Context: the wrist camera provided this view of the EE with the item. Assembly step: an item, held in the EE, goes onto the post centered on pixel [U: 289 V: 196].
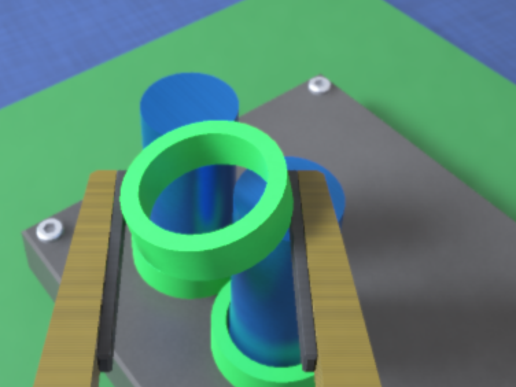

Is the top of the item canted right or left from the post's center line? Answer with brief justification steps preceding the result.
Lower end at (212, 212)
10 mm back along its center line: (200, 173)
If it were straight, that would be at (212, 172)
The difference has a component of 12.3 px left
At about 6.05 px/mm, that's 12.3 / 6.05 = 2.0 mm
Its top leans asin(2.0 / 10) = 12° that way, so its lower end points right
Final answer: Left
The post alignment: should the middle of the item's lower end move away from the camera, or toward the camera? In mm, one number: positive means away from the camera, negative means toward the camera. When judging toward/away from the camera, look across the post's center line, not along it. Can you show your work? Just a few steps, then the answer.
Lower end at (212, 212), post at (289, 196)
Gap along the axis ≈ 4.6 mm
Pushed straight on, it lands at (212, 229)
Its miss has a component of 37.4 px toward the camera
Scale that way ≈ 4.31 px/mm
Offset = 37.4 / 4.31 = 8.7 mm
Final answer: 8.7
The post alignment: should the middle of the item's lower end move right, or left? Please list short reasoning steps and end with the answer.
Lower end at (212, 212), post at (289, 196)
Gap along the axis ≈ 4.6 mm
Pushed straight on, it lands at (212, 229)
Its miss has a component of 75.3 px left
Scale that way ≈ 5.58 px/mm
Offset = 75.3 / 5.58 = 13.5 mm
Final answer: Right
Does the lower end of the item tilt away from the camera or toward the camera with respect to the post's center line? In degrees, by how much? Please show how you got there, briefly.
Lower end at (212, 212)
10 mm back along its center line: (200, 173)
If it were straight, that would be at (212, 172)
The difference has a component of 1.1 px toward the camera
At about 4.5 px/mm, that's 1.1 / 4.5 = 0.2 mm
Its top leans asin(0.2 / 10) = 1° that way, so its lower end points away from the camera
Final answer: Away, 1°
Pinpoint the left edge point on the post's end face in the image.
(233, 193)
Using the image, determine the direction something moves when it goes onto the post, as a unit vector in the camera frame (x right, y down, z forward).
[0.00, 0.77, 0.64]
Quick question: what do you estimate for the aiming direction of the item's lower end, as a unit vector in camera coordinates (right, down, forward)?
[0.21, 0.75, 0.63]
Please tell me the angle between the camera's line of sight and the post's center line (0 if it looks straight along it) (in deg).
42°
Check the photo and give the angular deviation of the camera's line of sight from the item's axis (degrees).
41°
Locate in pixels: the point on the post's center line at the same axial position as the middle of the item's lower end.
(290, 179)
